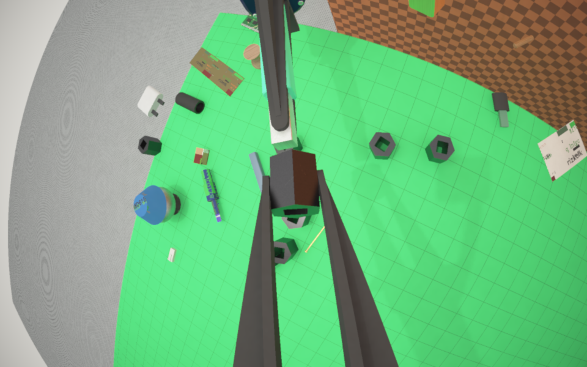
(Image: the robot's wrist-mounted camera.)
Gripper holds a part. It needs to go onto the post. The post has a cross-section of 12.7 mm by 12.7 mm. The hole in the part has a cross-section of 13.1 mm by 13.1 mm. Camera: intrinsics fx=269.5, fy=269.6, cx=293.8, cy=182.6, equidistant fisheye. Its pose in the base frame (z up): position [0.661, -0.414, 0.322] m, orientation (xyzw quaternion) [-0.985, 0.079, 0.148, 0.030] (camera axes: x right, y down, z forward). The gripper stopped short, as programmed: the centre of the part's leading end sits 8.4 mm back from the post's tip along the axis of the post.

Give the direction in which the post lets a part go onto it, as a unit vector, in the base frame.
[0.00, 0.99, -0.14]

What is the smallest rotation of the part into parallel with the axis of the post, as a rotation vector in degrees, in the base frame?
[9, 0, 0]

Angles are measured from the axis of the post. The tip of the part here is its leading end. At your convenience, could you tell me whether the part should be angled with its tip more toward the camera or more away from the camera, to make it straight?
Toward

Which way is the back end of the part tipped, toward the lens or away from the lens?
Toward the lens

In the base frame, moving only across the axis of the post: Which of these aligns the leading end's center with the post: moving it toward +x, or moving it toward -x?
-x

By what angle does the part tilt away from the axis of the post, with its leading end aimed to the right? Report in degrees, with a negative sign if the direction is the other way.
3

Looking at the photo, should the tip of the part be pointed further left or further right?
It should be pointed further left.

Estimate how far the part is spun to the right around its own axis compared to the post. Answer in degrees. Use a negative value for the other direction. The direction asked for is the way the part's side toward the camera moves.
14

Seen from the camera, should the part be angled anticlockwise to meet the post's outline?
Yes

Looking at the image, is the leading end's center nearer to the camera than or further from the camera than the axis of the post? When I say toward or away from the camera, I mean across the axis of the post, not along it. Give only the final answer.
Further

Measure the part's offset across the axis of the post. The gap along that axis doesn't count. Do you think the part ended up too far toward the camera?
No
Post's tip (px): (284, 145)
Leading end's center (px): (293, 160)
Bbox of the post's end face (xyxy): [270, 139, 298, 150]
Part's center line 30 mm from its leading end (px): (295, 210)
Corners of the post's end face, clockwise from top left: (270, 143), (292, 139), (298, 146), (278, 150)
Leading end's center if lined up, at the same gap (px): (286, 158)
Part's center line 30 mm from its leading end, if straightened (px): (298, 211)
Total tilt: 9°
